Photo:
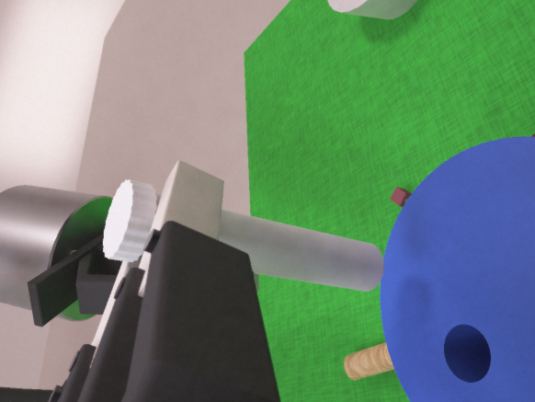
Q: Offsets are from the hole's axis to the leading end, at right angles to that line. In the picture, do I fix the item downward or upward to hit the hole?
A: Fix it downward in the picture.
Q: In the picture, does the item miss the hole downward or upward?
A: It misses upward in the picture.
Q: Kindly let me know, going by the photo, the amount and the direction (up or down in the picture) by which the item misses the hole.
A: Up, 23.9 mm
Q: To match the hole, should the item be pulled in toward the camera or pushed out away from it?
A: Pulled in
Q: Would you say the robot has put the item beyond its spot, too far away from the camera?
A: Yes
